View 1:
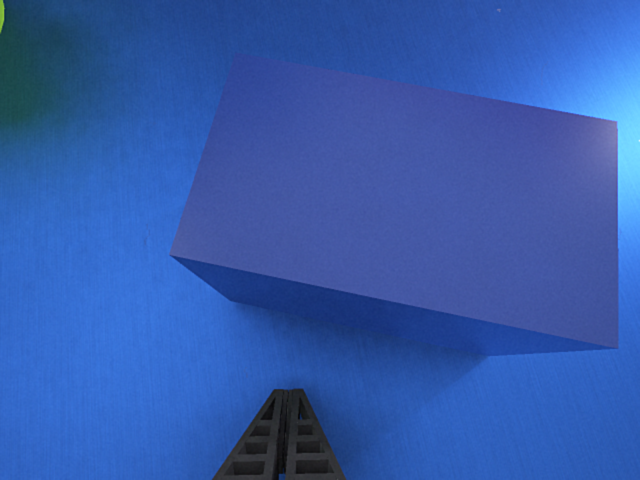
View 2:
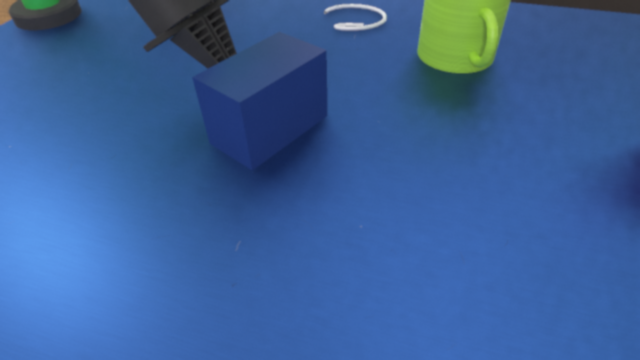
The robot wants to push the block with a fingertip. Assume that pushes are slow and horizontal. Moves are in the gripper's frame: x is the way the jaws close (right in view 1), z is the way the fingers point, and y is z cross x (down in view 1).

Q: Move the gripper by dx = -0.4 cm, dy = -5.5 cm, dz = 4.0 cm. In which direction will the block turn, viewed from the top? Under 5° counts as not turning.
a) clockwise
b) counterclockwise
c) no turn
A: a

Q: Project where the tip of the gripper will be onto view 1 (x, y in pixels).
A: [279, 215]

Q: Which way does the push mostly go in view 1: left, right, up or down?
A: up

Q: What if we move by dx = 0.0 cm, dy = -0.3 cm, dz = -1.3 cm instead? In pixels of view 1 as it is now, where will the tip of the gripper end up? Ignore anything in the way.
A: [286, 416]
